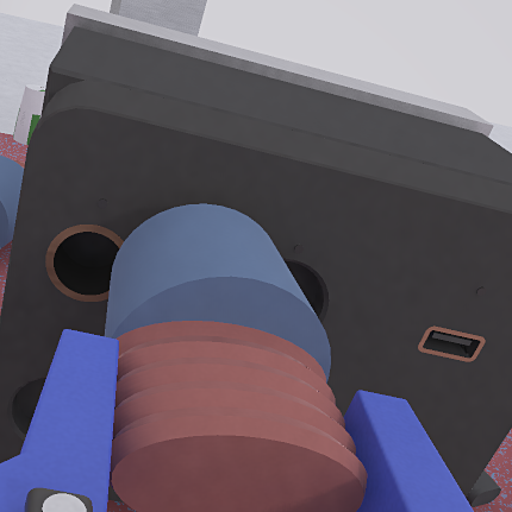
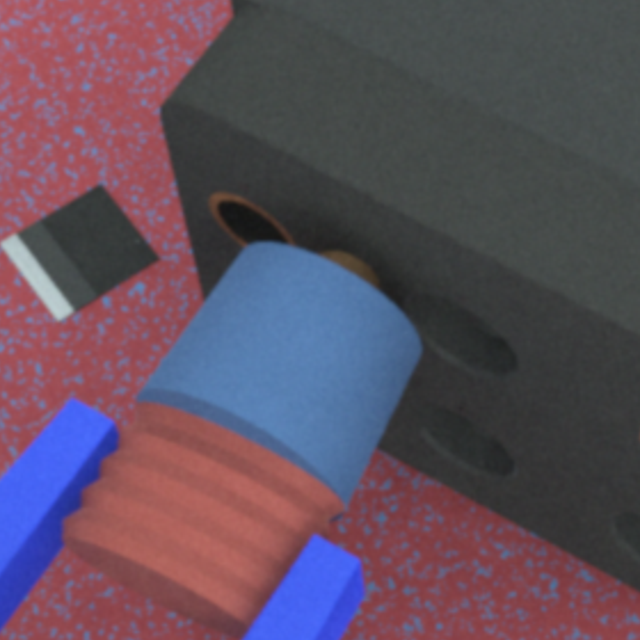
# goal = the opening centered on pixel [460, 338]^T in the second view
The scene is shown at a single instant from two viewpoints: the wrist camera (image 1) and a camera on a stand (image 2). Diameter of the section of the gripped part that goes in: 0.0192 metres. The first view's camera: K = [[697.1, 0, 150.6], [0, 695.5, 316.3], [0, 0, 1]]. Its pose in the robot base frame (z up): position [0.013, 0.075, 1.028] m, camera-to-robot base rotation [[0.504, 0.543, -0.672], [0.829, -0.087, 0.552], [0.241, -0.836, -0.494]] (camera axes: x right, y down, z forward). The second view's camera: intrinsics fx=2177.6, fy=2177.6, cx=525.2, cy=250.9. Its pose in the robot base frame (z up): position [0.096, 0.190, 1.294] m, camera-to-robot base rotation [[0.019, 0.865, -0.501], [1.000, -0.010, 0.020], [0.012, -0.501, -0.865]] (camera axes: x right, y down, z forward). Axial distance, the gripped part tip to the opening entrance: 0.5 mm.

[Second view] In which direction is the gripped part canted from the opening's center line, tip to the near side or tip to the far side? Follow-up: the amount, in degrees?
Near side, 1°

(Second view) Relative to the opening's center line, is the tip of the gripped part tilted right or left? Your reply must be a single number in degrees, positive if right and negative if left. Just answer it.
-4
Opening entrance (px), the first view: (276, 305)
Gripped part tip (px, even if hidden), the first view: (191, 263)
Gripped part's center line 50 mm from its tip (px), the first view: (224, 417)
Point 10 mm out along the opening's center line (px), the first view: (283, 328)
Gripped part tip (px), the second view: (352, 268)
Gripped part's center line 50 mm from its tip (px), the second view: (207, 510)
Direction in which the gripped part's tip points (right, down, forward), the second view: [0.44, -0.79, 0.42]
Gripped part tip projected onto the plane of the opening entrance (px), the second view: (354, 266)
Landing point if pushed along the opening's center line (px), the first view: (191, 262)

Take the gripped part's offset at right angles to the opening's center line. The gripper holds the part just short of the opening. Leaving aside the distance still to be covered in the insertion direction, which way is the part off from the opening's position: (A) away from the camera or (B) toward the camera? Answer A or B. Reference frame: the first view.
B

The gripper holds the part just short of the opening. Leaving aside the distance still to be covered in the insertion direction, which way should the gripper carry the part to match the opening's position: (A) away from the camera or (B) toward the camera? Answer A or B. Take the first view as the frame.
A
